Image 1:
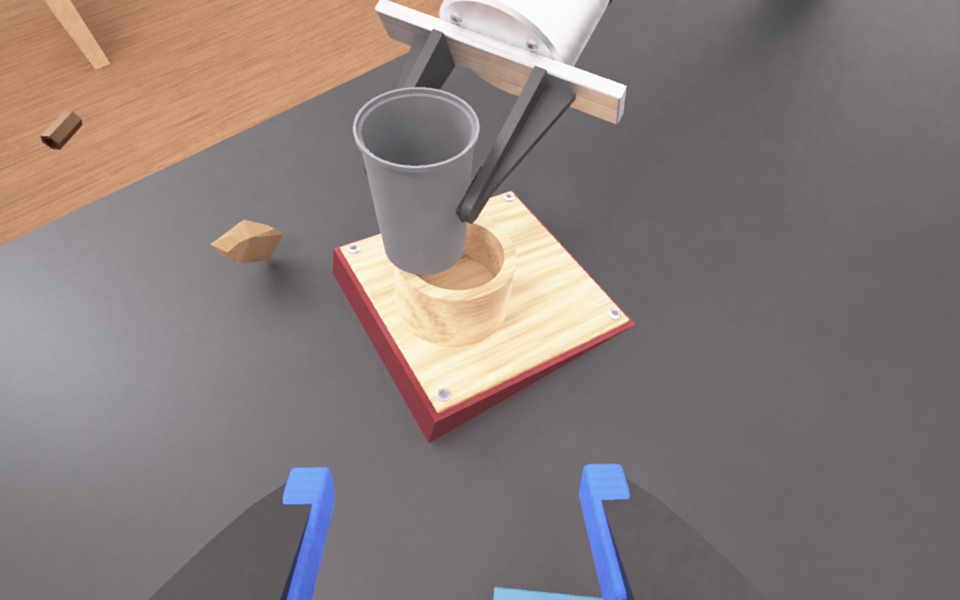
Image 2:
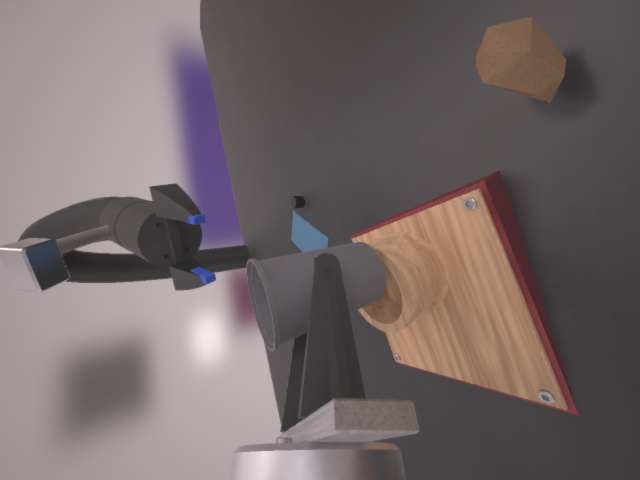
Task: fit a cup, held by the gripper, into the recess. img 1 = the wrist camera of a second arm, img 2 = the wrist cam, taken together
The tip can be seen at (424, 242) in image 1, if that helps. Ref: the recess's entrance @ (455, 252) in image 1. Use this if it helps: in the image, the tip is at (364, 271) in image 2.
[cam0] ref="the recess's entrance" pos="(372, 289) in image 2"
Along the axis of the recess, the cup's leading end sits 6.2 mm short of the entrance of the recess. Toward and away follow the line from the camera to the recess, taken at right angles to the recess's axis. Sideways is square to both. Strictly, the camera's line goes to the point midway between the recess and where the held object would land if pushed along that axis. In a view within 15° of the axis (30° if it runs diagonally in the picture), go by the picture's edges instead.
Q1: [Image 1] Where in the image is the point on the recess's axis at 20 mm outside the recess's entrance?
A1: (458, 220)
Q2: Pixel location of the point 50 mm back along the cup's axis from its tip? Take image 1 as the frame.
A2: (418, 155)
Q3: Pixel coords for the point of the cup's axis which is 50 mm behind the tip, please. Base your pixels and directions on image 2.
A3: (285, 296)
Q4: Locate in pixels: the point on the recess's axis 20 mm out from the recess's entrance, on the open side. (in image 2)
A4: (347, 301)
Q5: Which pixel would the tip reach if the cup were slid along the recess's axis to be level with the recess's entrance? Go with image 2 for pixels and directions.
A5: (372, 268)
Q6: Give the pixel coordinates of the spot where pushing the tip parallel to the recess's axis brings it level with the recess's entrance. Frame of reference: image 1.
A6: (424, 252)
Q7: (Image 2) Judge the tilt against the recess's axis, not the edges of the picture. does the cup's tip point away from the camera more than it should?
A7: no
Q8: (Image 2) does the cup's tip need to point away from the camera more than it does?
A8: yes
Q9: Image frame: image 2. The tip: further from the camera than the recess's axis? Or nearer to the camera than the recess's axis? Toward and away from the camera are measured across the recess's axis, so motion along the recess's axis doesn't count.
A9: nearer
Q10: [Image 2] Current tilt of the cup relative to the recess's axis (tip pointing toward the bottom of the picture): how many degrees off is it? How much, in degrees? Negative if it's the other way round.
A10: 5
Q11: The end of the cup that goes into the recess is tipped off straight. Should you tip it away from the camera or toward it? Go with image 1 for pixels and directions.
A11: toward
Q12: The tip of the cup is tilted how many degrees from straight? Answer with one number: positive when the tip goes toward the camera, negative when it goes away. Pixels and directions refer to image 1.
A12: -5°
